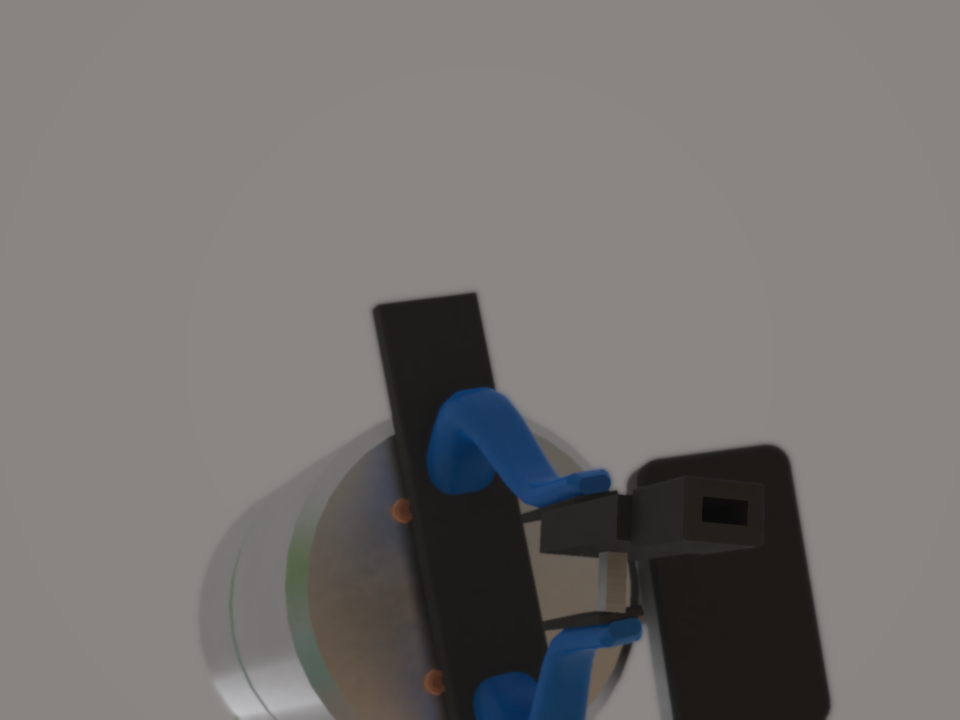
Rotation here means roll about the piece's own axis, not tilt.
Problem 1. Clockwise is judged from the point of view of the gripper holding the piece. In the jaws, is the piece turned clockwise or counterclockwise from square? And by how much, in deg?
Counterclockwise, 14.5°

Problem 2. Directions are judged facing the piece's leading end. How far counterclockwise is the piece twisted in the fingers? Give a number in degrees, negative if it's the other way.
-14.5

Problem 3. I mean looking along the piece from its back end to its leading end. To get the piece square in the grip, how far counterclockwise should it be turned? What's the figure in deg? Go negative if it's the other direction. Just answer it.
-14.5
